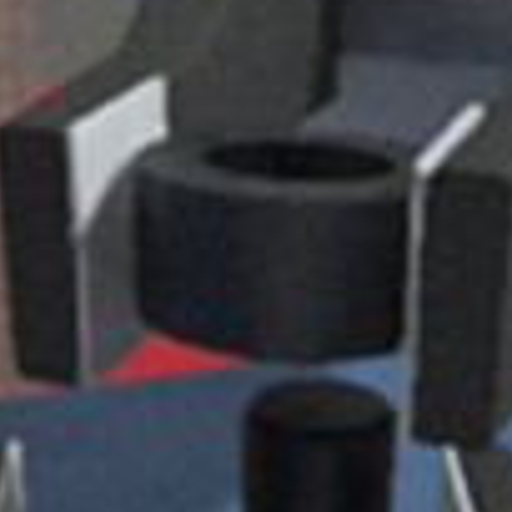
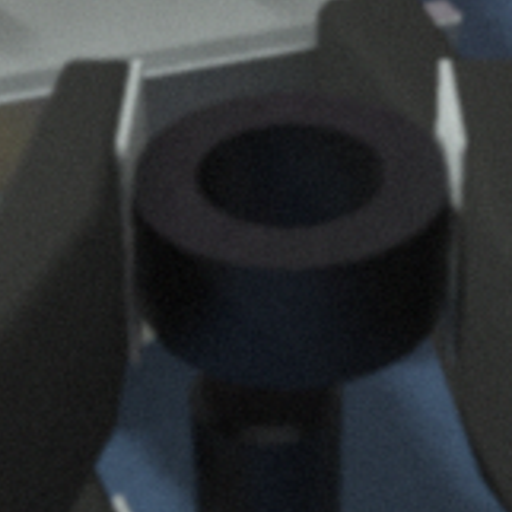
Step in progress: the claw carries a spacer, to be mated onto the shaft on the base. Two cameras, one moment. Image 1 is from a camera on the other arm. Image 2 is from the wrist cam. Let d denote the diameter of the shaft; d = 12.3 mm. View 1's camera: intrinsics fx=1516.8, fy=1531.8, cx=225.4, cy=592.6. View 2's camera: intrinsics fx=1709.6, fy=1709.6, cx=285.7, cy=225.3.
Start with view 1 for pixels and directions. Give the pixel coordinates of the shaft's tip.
[320, 401]

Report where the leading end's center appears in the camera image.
[289, 312]

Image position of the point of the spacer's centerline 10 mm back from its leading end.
[296, 175]

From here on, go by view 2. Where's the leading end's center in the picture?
[292, 293]

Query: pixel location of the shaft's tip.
[265, 384]

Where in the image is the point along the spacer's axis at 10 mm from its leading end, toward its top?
[290, 185]

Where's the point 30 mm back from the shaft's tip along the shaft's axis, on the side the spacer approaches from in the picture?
[261, 43]

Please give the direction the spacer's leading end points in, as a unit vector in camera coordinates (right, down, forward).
[0.02, 0.82, 0.58]

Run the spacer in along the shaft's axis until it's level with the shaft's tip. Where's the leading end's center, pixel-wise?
[292, 369]

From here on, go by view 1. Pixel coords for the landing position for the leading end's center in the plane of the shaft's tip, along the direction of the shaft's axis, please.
[286, 406]

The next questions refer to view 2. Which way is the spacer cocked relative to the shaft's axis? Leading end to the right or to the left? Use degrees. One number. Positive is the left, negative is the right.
-1

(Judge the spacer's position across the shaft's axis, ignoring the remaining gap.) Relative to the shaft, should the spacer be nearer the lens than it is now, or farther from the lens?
Nearer

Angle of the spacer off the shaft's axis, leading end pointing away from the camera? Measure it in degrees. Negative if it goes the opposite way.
2
